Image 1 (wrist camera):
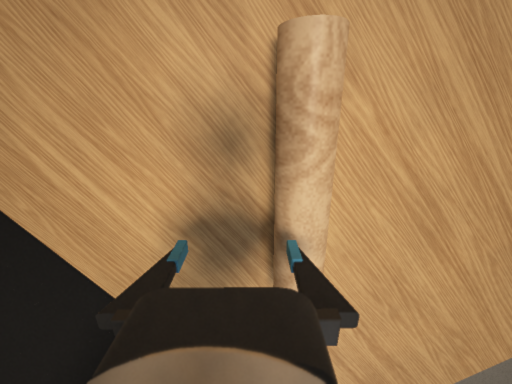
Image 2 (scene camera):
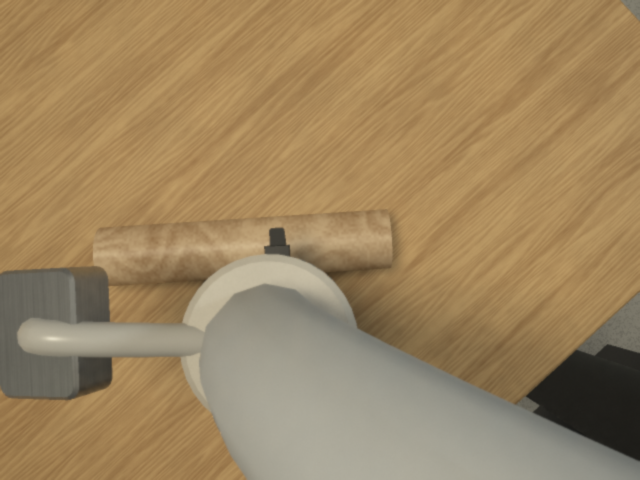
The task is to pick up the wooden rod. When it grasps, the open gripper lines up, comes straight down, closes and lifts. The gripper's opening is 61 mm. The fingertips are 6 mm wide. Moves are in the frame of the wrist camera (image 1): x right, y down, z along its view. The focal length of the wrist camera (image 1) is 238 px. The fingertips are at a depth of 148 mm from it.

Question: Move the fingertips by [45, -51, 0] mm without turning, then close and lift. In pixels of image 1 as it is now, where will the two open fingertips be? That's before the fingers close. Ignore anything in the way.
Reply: [260, 162] and [358, 163]

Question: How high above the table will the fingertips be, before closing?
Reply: 36 mm

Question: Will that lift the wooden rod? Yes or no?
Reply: No

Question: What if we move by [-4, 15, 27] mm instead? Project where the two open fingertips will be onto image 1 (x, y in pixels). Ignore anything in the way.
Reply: [193, 258] and [276, 258]

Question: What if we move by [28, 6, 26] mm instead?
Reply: [236, 246] and [320, 246]

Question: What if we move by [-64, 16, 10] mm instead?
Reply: [95, 266] and [187, 265]
